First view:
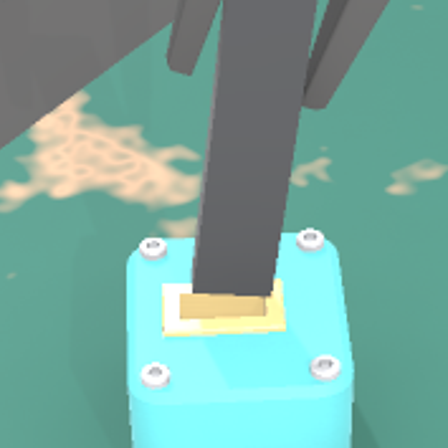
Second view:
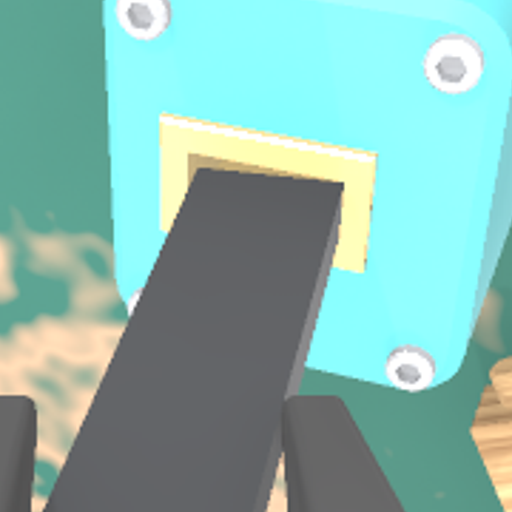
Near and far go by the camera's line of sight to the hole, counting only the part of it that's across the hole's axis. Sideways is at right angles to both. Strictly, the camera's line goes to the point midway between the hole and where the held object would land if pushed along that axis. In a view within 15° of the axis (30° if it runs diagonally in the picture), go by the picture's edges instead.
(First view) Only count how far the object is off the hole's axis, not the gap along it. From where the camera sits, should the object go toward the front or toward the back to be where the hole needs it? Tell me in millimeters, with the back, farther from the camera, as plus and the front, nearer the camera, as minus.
-1.9 mm

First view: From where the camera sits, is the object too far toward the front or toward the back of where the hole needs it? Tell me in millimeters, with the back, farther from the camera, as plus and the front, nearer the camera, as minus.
+1.9 mm

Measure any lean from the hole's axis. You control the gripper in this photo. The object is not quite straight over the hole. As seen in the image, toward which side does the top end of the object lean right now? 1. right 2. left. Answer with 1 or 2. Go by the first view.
1

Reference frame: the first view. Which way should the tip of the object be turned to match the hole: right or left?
Right

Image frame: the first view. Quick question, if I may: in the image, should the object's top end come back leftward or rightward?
It should come back 7.7° leftward.

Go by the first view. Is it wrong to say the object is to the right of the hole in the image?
No

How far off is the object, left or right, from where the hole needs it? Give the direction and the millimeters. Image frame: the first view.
1.7 mm right

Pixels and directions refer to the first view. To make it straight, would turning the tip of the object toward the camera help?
No

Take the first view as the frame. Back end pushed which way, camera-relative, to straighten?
Toward the camera.
